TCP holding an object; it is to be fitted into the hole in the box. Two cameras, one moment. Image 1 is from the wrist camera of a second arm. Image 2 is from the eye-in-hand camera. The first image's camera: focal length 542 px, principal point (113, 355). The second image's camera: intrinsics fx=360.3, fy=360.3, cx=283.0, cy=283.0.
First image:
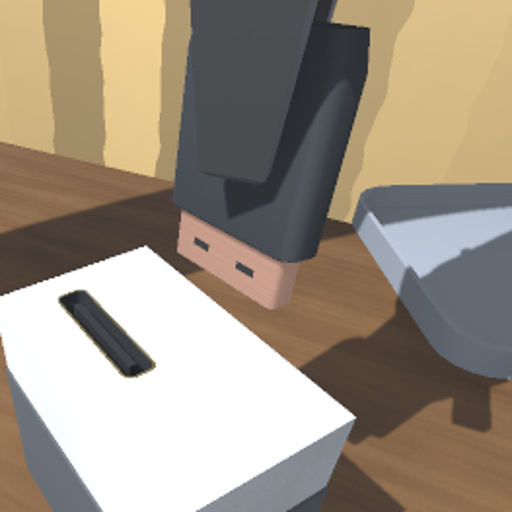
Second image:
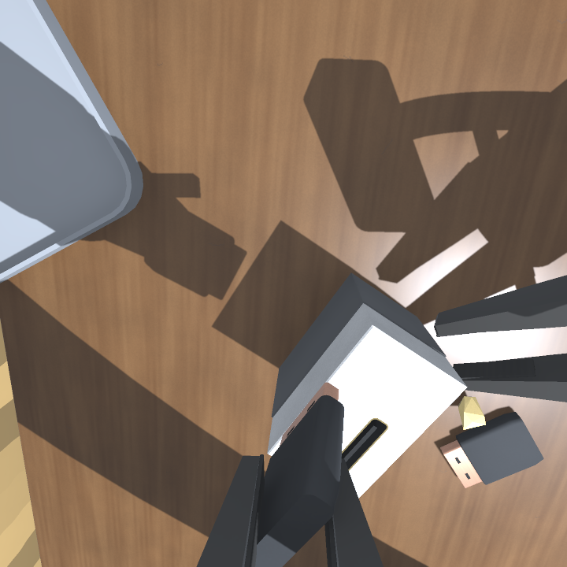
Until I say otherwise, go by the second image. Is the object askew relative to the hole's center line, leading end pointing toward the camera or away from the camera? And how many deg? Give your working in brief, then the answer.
Leading end at (309, 414)
30 mm back along its center line: (296, 478)
If it were straight, that would be at (309, 479)
The difference has a component of 1.3 px toward the camera
At about 2.76 px/mm, that's 1.3 / 2.76 = 0.5 mm
Its rear end leans asin(0.5 / 30) = 1° that way, so its leading end points away from the camera
So: 1° away

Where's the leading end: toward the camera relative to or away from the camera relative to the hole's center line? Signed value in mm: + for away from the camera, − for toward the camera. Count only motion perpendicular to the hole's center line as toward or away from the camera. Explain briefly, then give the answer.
The second image: leading end at (309, 414), hole at (356, 448)
The first image: leading end at (228, 275), hole at (102, 329)
Let g be the gap along the axis, d the offset away from the second image's camera, and s the offset to the right in the second image
s ≈ -16.8 mm
In the second image it looks -13.2 mm out along the axis: 0.67 g + 0.74 d + 0.06 s = -13.2
In the first image it looks 28.5 mm across the axis (right is positive): -0.93 d - 0.36 s = 28.5
Solving: g = 8.5 mm, d = -24.1 mm
So: -24.1

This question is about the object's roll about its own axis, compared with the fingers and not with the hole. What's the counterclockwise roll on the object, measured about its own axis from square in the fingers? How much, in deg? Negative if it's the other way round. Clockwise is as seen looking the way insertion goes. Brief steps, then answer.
Across its leading end, its midline runs from (302, 409) to (316, 418)
Square in the fingers, that would run from (301, 413) to (318, 415)
So it's rolled about 32° clockwise
So: -32

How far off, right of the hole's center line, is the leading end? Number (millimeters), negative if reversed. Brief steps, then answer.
Leading end at (309, 414), hole at (356, 448)
Gap along the axis ≈ 8.4 mm
Pushed straight in, it lands at (309, 400)
Its miss has a component of 42.4 px left
Scale that way ≈ 2.52 px/mm
Offset = 42.4 / 2.52 = 16.8 mm
So: -16.8

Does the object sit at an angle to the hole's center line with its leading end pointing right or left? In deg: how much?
7° right

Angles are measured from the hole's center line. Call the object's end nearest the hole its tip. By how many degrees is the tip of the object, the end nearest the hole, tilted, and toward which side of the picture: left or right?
7° to the right
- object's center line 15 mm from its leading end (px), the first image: (240, 211)
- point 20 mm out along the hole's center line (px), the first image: (99, 253)
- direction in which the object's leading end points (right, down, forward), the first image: [-0.04, 0.80, 0.59]
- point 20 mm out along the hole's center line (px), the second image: (363, 490)
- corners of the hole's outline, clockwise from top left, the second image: (374, 417), (388, 426), (340, 477), (327, 469)
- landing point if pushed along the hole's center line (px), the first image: (224, 305)

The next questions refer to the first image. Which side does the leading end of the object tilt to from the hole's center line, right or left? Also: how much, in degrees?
2° left

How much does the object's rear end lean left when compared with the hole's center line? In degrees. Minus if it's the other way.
-2
